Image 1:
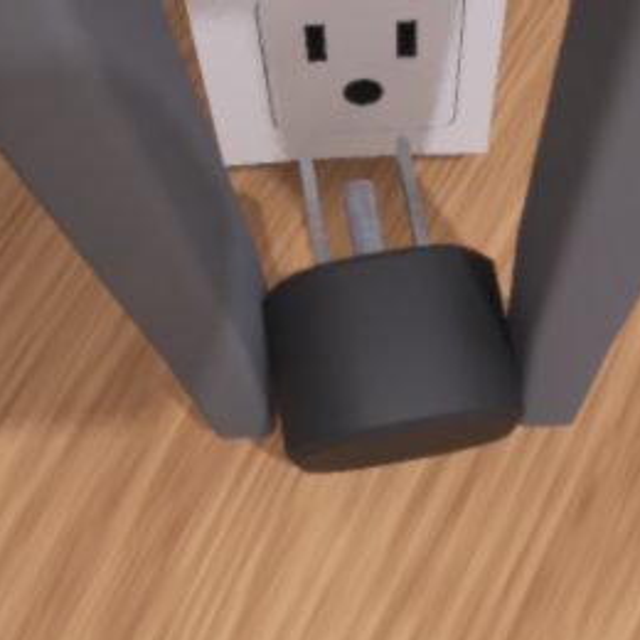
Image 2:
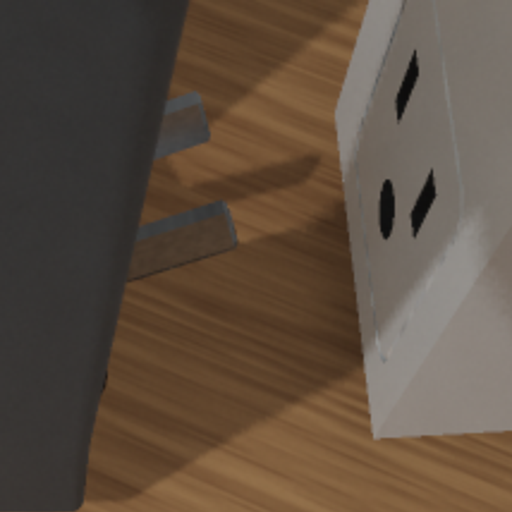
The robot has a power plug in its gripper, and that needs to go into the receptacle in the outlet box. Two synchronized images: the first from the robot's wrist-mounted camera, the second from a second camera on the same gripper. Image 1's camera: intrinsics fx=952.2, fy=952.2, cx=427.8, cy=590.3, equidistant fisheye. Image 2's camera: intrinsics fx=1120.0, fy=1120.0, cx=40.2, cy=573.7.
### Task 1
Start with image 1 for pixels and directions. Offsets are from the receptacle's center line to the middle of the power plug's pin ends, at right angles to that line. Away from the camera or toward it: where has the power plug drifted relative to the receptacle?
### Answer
Away from it

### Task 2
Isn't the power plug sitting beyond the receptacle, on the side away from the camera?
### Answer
Yes

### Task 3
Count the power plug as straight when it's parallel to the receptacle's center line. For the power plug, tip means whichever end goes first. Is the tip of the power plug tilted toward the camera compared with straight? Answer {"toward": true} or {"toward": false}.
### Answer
{"toward": true}

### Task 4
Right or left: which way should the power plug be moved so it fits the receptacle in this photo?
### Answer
right

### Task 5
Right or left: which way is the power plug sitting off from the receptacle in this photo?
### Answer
left

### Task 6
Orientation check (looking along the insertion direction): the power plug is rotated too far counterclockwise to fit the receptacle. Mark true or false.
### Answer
True

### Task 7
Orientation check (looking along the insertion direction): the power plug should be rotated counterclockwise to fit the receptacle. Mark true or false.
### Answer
False

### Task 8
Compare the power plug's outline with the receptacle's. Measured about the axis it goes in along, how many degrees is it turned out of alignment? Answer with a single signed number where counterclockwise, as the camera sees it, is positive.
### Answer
+2 degrees

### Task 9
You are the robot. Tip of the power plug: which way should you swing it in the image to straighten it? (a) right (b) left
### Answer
a
